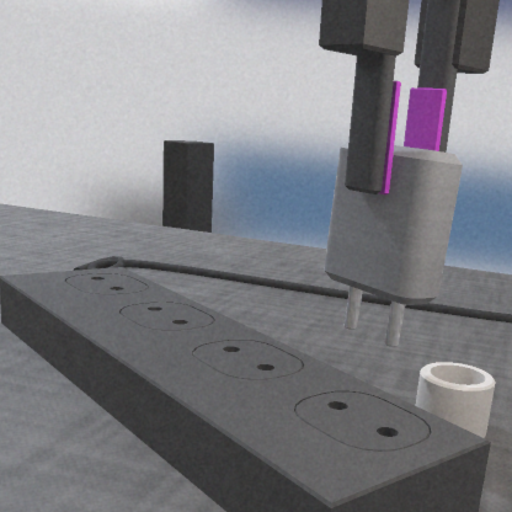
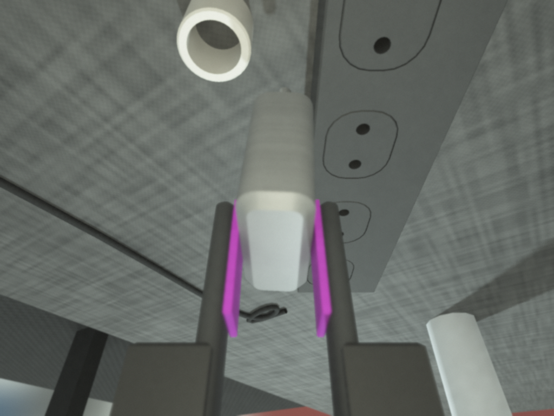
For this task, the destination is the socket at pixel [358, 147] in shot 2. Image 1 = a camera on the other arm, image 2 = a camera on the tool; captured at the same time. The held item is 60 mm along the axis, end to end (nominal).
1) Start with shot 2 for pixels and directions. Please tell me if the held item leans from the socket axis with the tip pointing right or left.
Right

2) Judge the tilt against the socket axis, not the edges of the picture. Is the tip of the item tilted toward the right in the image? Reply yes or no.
yes

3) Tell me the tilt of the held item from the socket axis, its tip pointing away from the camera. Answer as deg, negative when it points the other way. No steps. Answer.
1

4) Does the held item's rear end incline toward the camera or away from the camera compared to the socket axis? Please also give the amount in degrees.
Toward, 1°

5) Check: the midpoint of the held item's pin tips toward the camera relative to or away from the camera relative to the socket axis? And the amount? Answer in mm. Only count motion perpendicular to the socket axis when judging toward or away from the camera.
Toward, 28 mm

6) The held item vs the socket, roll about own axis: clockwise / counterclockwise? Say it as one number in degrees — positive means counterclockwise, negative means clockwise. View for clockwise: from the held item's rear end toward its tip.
0

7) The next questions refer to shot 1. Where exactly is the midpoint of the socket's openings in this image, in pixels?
(248, 358)

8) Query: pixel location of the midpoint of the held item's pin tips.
(370, 336)

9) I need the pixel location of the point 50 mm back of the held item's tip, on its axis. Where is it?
(395, 179)

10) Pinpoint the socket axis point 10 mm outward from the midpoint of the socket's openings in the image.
(249, 328)

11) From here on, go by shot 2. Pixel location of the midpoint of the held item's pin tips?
(284, 116)

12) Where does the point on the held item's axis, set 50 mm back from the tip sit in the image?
(277, 225)

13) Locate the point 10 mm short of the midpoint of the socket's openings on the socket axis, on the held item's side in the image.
(362, 163)

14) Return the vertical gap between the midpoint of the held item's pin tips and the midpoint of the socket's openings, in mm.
9 mm

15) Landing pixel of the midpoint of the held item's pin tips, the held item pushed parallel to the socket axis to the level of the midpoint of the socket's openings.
(284, 102)

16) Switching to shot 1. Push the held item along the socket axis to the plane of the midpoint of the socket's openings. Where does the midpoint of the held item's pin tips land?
(367, 362)

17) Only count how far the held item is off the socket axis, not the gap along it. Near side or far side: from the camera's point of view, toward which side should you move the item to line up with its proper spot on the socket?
Near side

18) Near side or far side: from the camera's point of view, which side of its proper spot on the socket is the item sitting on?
Far side
